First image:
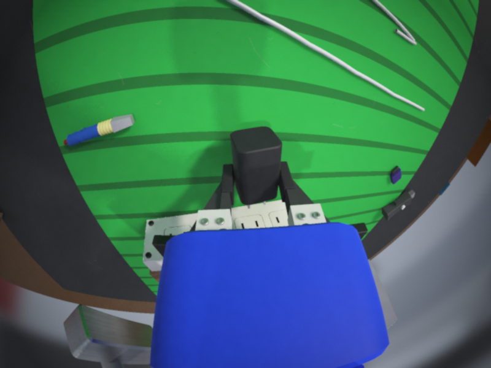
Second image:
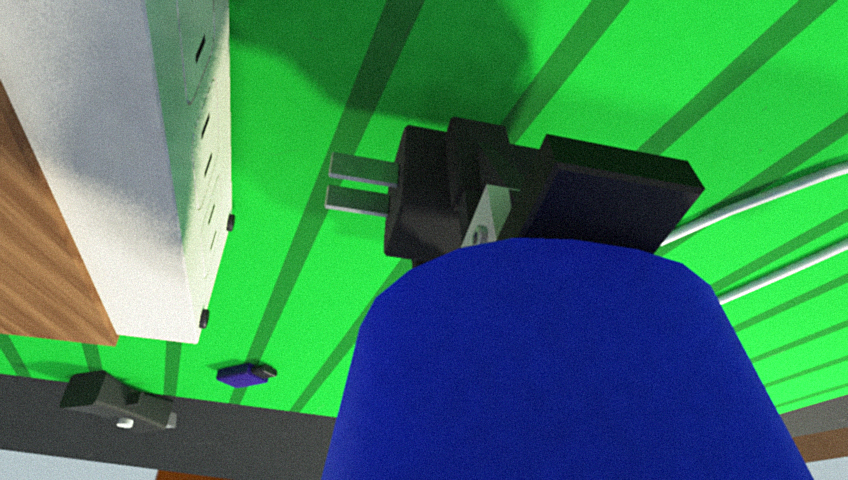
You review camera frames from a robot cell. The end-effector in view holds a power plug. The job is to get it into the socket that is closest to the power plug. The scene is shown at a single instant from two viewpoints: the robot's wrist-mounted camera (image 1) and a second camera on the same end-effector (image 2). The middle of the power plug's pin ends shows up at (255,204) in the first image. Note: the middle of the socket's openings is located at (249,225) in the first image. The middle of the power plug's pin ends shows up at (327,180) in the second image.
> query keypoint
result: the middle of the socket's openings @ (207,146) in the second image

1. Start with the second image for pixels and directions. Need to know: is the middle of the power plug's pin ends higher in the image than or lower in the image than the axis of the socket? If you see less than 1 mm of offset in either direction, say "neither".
lower
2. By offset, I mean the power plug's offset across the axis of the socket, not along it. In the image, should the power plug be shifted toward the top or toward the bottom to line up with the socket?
Toward the top
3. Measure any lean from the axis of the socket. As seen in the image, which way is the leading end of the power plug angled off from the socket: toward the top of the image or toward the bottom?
bottom
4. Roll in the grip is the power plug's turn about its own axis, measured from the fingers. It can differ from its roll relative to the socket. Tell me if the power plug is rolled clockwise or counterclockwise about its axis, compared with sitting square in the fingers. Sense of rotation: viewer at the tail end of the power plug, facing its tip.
counterclockwise
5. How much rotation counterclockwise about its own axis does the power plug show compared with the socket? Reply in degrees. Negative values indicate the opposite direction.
2.7
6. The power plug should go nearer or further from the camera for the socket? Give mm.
Nearer, 3.3 mm.
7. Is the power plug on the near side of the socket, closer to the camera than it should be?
No
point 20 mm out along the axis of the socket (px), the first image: (250,211)
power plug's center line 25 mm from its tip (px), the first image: (255,180)
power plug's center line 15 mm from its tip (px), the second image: (389,190)
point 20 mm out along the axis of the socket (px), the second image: (298,164)
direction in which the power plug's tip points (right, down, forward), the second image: [-0.97, -0.14, -0.18]
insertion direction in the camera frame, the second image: [-0.96, -0.17, -0.23]
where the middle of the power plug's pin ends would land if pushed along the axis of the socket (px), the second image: (208,157)
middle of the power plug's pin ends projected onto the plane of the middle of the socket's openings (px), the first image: (254,223)
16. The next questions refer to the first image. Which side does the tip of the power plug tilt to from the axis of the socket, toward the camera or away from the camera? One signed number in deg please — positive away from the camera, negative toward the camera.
0.9
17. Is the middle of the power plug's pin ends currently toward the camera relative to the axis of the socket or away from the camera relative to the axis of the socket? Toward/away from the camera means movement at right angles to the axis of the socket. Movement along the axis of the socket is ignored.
away
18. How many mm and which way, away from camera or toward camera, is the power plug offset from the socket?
1.5 mm away from the camera.
